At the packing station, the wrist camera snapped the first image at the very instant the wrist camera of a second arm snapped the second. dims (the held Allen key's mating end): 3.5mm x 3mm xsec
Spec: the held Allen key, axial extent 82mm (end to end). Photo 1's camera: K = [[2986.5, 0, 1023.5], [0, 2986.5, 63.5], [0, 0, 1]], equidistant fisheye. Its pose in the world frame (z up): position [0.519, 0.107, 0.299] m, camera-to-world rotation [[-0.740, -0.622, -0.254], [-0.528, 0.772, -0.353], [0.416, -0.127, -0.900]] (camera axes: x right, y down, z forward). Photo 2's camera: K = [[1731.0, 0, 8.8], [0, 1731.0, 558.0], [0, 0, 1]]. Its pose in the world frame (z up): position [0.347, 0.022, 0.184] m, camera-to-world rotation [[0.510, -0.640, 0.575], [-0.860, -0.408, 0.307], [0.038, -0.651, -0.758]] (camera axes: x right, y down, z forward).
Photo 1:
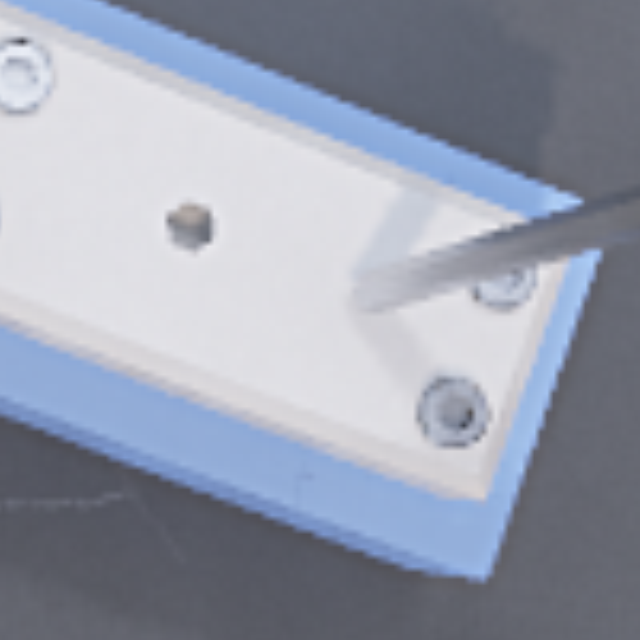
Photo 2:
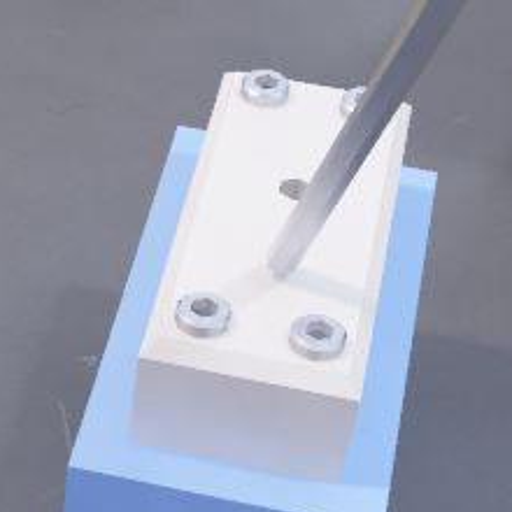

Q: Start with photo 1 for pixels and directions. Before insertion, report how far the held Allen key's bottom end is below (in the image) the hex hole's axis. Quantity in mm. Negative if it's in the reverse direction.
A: 4.8
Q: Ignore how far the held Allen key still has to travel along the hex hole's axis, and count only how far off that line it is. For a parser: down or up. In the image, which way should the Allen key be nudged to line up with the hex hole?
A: up
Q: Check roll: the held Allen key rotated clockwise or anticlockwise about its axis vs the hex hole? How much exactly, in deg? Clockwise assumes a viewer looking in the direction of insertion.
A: 9.8 deg anticlockwise
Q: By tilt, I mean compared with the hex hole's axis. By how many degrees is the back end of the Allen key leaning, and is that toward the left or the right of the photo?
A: 19.2°, toward the right.
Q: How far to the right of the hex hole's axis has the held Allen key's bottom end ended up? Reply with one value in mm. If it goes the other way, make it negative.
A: 14.3
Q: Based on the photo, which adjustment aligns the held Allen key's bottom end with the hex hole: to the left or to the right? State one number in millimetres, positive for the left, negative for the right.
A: 14.3
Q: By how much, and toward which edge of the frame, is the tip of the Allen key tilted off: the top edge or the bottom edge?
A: 6.8° toward the bottom edge
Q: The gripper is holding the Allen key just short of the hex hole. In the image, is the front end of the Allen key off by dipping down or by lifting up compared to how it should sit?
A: down
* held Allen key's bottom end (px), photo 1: (368, 293)
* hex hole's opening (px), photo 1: (190, 226)
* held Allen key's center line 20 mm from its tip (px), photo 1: (508, 251)
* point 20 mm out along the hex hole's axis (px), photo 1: (232, 206)
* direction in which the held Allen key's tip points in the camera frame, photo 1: [-0.69, 0.22, 0.69]
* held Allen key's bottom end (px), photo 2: (279, 263)
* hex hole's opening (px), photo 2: (296, 189)
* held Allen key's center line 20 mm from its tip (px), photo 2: (347, 154)
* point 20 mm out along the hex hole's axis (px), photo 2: (327, 32)
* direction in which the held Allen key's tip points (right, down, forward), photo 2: [-0.18, 0.37, 0.91]
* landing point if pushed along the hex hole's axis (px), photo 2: (277, 272)
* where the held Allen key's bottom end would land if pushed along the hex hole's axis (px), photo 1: (365, 294)
